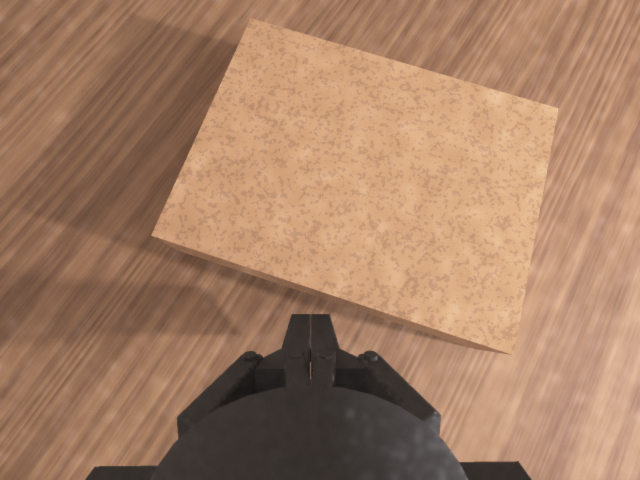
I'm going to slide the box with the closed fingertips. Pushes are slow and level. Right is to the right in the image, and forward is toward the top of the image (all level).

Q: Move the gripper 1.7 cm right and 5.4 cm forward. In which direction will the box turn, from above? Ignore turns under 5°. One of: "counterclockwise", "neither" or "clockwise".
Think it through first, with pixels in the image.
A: The push goes from (310, 335) to (346, 223).
In the image, it goes mostly up.
The center of mass is at (362, 182). Projected to the push's height, it's at (364, 176).
The push's line passes through the center of mass.
Pushing up, through the center of mass, slides it with almost no turn.
Answer: neither
